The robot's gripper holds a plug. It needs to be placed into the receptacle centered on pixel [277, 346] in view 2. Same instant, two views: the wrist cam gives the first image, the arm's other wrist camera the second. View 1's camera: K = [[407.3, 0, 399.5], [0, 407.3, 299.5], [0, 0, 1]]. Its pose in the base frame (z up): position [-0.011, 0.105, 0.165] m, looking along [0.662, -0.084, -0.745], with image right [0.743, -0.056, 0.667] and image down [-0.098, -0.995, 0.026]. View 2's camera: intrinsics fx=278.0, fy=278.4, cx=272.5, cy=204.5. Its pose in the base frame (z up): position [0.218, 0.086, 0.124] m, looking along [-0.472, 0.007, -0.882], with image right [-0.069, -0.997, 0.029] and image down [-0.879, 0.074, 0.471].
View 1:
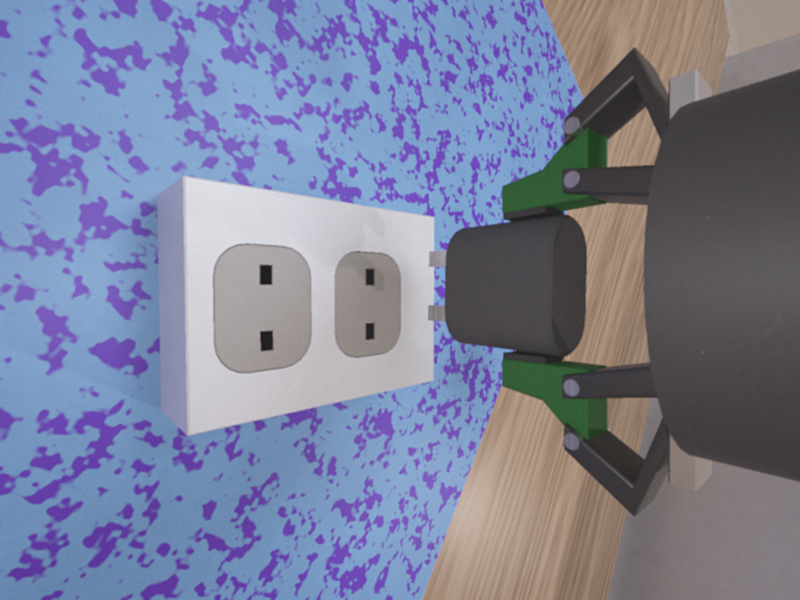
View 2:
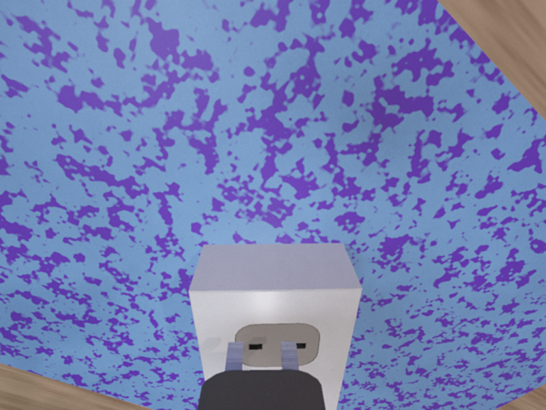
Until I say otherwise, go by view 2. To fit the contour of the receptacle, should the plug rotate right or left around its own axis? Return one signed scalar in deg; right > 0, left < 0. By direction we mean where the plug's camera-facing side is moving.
-1
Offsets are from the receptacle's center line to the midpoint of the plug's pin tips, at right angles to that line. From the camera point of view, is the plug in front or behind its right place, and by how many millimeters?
In front, 21 mm
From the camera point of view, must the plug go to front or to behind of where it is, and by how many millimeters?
To behind, 21 mm
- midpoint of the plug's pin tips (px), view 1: (430, 286)
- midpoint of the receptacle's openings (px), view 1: (370, 304)
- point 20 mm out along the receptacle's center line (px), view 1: (403, 306)
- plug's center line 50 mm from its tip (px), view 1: (543, 286)
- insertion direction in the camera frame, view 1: [-0.67, -0.03, 0.74]
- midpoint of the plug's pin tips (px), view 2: (262, 343)
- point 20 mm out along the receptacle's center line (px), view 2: (279, 388)
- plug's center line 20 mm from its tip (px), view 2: (261, 394)
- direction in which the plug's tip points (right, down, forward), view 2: [-0.03, -0.47, 0.88]
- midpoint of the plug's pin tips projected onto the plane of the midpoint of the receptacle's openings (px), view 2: (262, 317)
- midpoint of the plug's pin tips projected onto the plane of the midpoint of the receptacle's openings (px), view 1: (408, 286)
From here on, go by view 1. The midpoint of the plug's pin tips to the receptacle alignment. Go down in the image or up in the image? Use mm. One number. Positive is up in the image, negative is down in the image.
-8
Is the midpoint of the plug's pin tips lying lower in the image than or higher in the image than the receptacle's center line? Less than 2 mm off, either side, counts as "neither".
higher
